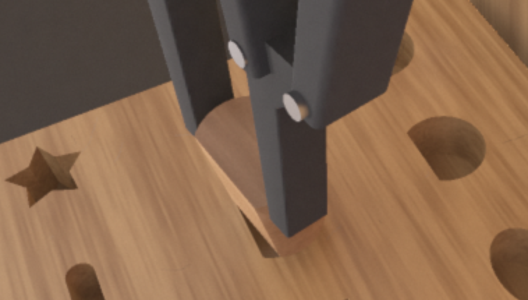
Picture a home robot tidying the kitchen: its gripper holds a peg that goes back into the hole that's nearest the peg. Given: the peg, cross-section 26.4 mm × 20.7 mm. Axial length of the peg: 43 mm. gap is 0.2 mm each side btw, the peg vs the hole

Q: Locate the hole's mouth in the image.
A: (273, 218)
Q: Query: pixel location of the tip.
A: (277, 210)
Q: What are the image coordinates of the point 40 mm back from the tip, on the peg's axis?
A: (253, 156)
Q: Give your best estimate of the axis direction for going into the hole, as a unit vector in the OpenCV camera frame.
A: [0.05, 0.52, 0.85]
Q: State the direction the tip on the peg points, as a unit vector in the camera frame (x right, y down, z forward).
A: [0.02, 0.23, 0.97]
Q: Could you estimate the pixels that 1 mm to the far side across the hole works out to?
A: 2.8
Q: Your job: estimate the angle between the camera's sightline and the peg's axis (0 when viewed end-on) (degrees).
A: 19°
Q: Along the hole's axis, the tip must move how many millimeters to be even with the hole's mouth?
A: 6.0 mm
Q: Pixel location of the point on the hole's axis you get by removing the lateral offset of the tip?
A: (270, 205)
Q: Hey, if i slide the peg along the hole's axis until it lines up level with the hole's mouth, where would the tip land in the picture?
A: (280, 223)
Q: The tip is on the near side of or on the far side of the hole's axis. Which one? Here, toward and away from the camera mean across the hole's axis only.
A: Near side
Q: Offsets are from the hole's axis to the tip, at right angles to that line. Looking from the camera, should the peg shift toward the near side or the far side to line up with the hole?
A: Far side
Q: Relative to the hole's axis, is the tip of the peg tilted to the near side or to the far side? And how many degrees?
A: Far side, 18°
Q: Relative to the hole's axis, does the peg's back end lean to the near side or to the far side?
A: Near side
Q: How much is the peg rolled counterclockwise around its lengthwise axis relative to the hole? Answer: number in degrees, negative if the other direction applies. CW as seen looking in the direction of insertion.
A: 13
